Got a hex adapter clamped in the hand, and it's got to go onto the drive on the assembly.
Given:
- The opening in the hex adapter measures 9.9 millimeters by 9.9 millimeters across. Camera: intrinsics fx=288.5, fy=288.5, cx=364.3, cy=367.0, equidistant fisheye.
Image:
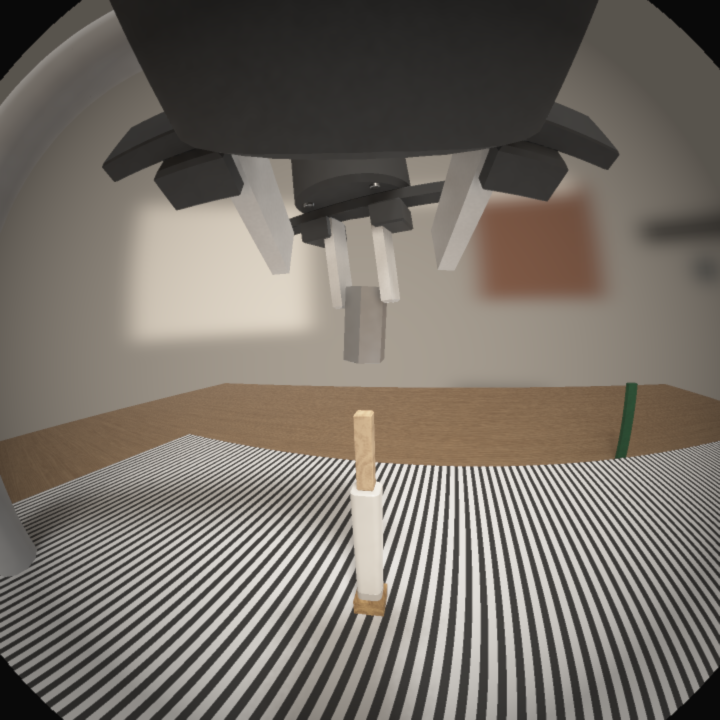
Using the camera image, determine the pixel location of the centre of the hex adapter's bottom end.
(364, 360)

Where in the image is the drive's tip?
(363, 412)

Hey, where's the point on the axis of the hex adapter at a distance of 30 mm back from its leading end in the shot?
(366, 301)

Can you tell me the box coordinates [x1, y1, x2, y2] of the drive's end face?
[354, 410, 372, 414]

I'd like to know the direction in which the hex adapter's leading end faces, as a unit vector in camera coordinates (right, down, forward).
[-0.04, 0.98, 0.21]

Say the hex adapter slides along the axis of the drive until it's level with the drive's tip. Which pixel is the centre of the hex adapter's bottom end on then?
(366, 410)

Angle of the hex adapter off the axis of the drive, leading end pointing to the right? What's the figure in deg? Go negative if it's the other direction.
-4.2

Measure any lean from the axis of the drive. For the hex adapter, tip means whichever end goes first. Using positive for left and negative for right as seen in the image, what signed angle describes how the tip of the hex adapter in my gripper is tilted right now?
4.2°

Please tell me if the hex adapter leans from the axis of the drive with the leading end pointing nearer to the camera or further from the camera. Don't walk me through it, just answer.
Further

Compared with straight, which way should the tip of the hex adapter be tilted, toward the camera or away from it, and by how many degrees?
Toward the camera, 6.0°
